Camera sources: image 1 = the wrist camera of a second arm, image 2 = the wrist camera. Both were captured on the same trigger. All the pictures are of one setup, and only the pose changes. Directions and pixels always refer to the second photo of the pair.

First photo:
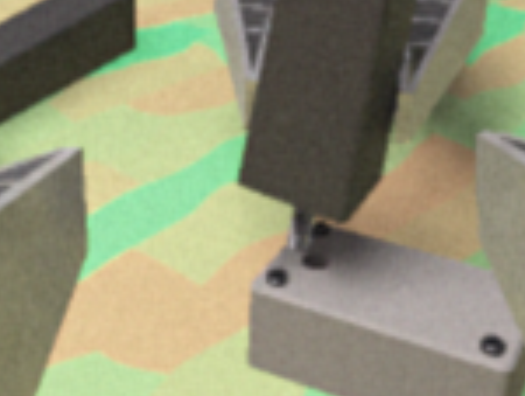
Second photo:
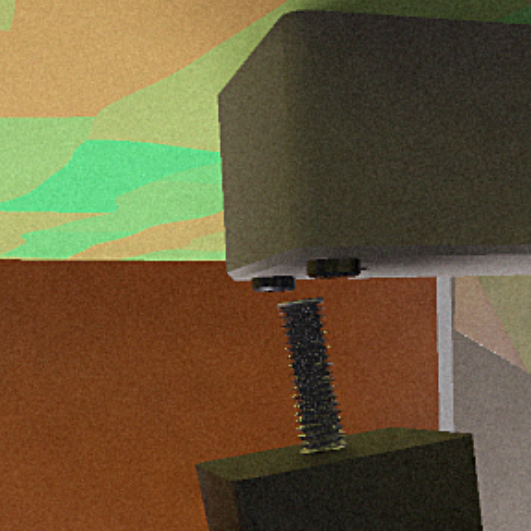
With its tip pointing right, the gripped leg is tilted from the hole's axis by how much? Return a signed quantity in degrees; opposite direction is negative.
-7
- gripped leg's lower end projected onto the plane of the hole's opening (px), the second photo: (298, 270)
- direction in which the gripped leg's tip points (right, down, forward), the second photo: [-0.16, -0.98, -0.13]

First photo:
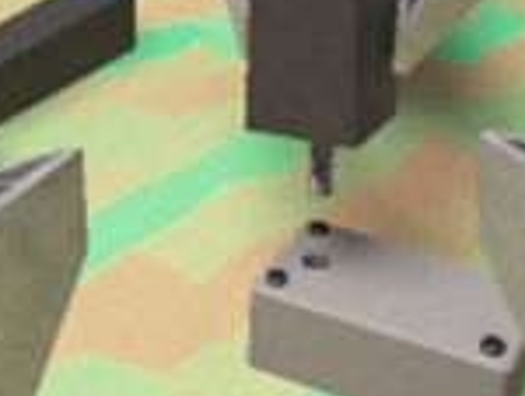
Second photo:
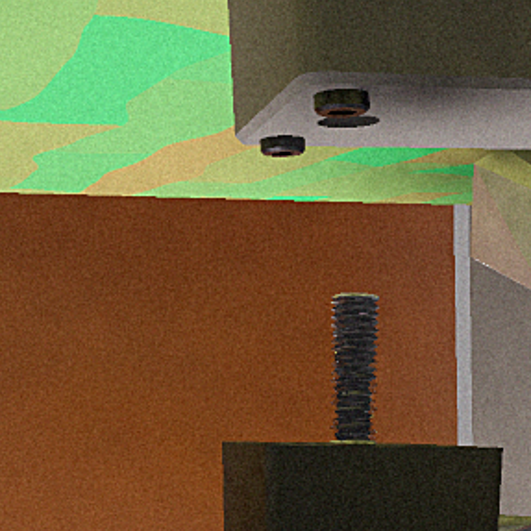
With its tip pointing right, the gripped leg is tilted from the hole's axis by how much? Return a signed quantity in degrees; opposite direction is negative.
3
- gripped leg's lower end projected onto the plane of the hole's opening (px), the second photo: (349, 124)
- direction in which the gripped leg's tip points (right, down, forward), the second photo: [0.02, -1.00, -0.05]
